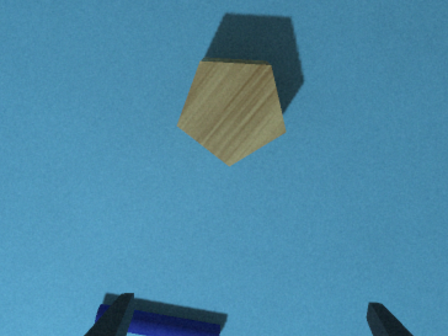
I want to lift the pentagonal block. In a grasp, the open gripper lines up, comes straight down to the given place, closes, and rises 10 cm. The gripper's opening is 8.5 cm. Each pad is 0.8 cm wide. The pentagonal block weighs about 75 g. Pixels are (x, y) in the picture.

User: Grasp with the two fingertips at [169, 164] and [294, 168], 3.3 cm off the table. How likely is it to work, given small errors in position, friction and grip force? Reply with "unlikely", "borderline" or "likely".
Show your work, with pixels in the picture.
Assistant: Way in: clear.
The fingers overlap it by 0.4 cm from their tips.
They only catch its edge, so the first finger pushes it aside.
Answer: unlikely
